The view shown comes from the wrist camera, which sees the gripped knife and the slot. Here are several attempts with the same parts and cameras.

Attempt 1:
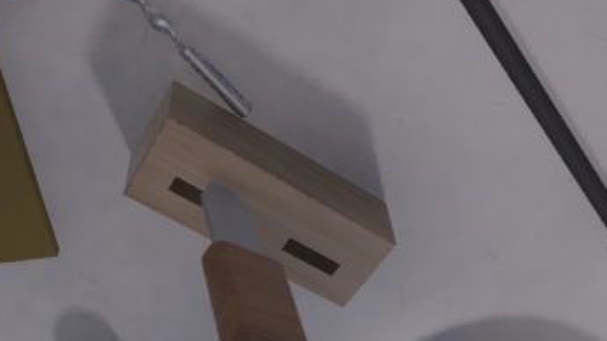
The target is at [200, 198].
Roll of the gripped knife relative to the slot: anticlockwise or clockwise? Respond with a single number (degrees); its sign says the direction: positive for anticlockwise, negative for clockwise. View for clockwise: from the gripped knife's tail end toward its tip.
0.0
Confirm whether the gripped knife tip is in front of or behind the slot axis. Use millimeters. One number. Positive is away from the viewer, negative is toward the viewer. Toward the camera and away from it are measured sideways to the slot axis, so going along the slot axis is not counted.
-8.9
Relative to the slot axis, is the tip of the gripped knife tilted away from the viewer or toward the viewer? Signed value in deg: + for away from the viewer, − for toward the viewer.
-5.9

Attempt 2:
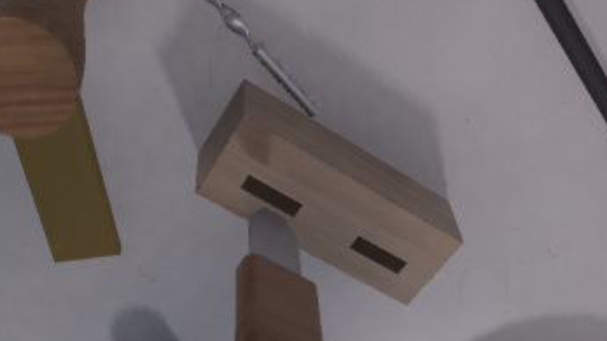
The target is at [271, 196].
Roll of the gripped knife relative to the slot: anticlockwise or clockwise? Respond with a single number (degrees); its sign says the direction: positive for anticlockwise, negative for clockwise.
0.0
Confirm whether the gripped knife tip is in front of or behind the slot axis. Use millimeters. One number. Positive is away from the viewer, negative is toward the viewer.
0.0
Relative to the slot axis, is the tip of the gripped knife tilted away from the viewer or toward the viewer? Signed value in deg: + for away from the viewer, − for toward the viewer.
0.0

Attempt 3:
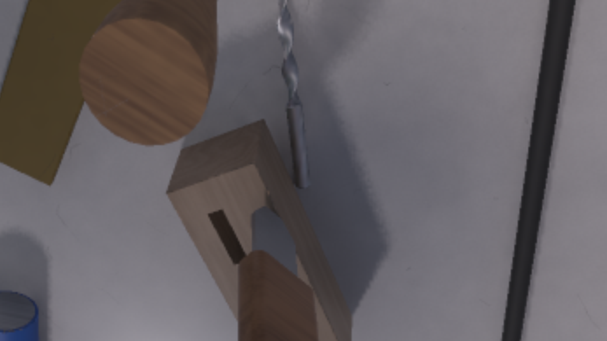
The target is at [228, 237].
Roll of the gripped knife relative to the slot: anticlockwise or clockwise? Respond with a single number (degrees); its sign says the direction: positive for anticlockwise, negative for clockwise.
23.1
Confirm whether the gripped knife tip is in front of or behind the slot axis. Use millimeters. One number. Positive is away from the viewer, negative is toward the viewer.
-10.7
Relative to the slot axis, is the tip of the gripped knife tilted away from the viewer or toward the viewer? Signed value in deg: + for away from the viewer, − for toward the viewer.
3.5

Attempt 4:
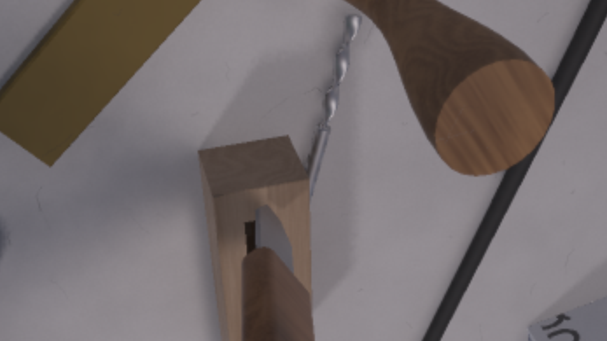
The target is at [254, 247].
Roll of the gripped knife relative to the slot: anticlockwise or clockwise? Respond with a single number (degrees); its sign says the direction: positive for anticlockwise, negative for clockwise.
32.0
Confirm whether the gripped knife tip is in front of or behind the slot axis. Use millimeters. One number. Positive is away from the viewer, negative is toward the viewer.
-9.7
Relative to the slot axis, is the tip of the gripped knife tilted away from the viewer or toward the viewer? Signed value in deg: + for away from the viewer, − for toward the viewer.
6.6

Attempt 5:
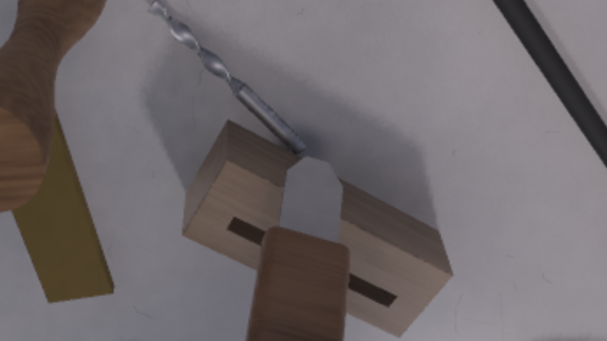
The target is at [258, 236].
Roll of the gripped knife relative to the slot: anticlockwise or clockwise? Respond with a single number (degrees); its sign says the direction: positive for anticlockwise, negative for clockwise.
14.1
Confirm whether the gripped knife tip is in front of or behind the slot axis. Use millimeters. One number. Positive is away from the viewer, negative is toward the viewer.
-22.8
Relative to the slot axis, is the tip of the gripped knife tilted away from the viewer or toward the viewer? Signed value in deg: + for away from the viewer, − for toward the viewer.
-10.6

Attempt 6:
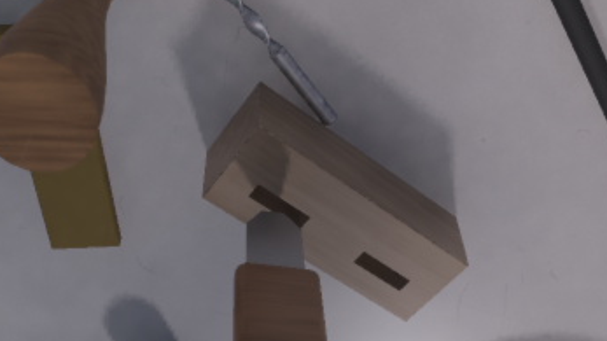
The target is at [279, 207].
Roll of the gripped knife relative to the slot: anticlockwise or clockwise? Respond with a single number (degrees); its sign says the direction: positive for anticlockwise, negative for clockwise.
27.6
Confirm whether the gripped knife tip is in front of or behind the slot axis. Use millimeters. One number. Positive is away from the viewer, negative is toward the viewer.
-0.1
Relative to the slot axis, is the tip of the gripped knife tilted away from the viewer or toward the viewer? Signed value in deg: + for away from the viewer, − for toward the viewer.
3.8

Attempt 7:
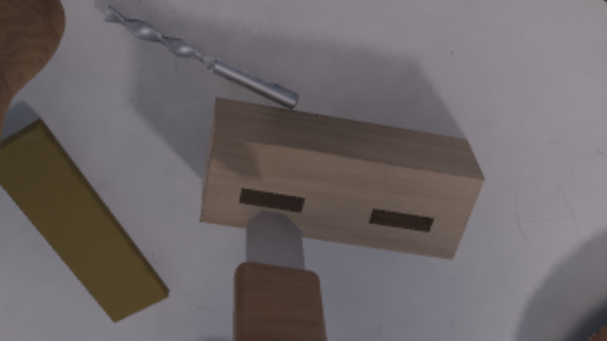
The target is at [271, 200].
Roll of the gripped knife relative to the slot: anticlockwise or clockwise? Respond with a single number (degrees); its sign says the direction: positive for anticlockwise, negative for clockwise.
0.0
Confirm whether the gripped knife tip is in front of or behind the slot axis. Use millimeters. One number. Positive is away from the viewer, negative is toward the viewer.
-0.1
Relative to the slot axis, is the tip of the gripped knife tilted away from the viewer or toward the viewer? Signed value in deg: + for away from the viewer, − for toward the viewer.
0.0

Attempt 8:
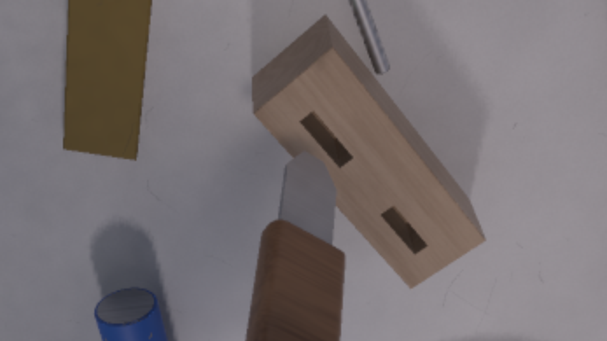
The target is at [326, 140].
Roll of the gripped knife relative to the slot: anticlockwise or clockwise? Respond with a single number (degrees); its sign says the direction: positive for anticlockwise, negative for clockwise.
17.7
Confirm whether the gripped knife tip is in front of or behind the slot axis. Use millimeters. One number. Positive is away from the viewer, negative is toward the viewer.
-3.0
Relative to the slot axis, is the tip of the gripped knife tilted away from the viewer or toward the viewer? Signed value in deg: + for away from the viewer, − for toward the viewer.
-10.6
